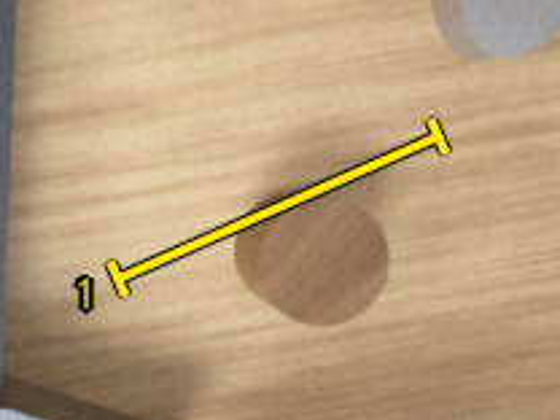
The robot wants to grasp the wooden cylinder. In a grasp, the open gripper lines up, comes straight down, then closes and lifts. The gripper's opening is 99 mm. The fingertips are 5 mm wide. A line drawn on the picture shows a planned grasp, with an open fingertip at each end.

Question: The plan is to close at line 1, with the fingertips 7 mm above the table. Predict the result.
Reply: It slips out as the fingers close.
